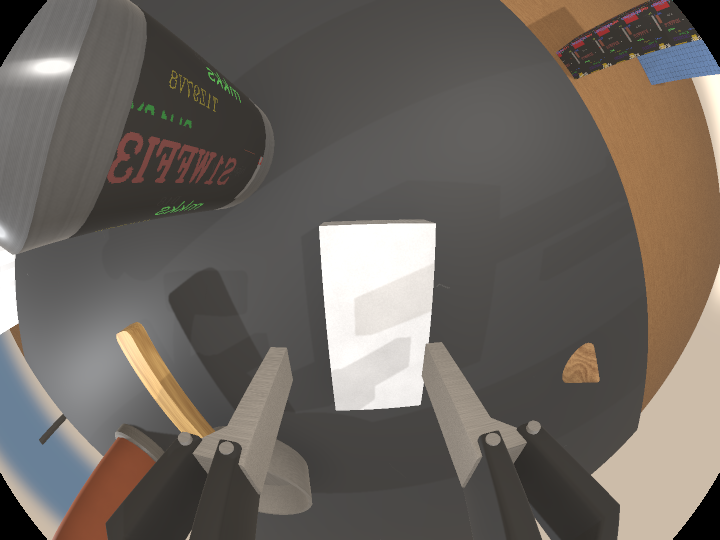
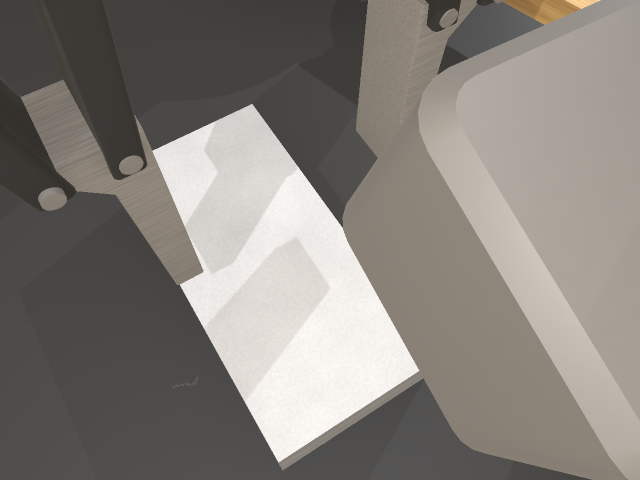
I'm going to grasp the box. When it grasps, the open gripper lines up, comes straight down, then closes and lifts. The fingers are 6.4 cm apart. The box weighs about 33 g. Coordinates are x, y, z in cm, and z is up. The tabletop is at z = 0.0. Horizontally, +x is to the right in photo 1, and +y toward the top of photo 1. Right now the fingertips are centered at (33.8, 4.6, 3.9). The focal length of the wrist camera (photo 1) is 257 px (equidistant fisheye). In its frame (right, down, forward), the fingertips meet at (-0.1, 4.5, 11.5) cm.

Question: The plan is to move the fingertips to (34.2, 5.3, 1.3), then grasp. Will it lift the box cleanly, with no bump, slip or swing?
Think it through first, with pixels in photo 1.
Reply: Open fingertips: (304, 327) and (419, 323)
Their height above the table: 1.3 cm
Way in: a finger hits the box at (425, 313).
Answer: No.

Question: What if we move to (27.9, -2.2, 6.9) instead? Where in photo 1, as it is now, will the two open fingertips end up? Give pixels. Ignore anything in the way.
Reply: (207, 468) and (308, 485)

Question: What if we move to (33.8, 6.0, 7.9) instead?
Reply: (261, 401) and (456, 395)

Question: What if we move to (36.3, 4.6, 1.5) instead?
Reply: (342, 339) and (453, 333)

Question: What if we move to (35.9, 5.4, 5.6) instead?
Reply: (329, 375) and (480, 363)
